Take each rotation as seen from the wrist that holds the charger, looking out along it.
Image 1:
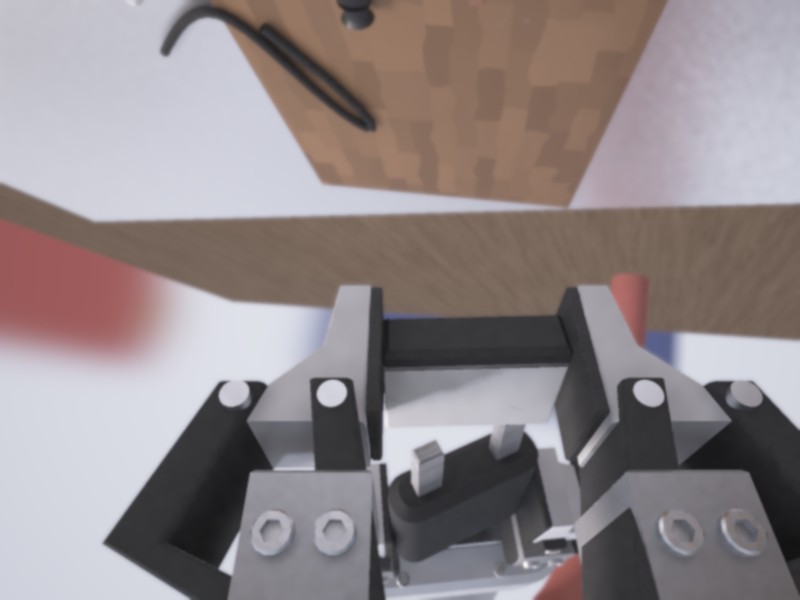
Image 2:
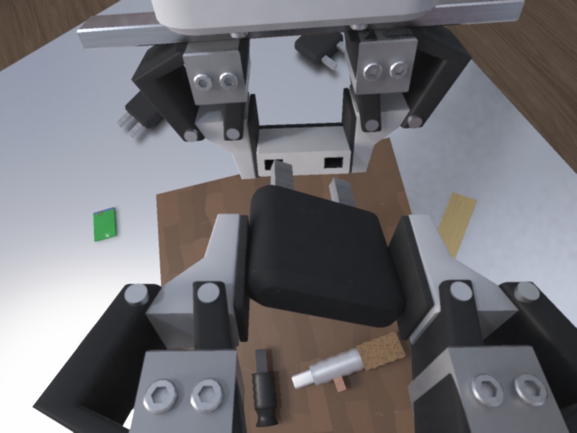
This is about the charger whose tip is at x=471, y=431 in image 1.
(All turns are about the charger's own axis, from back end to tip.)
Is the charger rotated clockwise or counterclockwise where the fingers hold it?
Clockwise
